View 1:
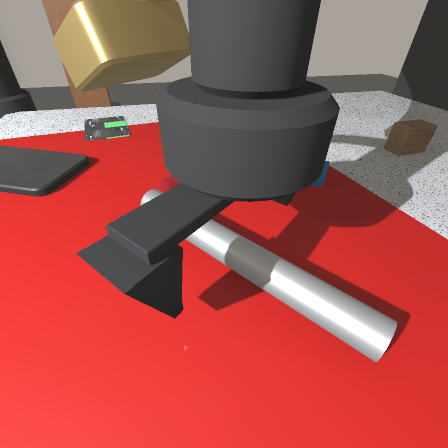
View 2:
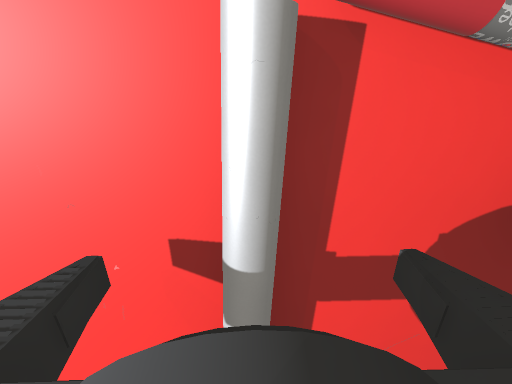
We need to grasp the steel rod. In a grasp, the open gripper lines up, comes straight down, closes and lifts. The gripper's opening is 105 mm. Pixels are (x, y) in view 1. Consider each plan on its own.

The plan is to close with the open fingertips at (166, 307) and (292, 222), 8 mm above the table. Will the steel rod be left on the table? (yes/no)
no

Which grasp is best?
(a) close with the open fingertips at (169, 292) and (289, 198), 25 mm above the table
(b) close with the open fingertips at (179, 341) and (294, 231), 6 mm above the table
(b)

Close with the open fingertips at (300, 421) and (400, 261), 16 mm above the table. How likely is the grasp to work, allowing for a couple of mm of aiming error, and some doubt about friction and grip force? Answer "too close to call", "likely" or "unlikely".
unlikely

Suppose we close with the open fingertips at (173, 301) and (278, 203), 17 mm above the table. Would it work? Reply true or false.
false

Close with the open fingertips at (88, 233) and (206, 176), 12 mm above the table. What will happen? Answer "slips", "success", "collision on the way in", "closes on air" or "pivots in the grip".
collision on the way in

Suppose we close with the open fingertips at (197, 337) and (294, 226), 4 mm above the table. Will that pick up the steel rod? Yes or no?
Yes
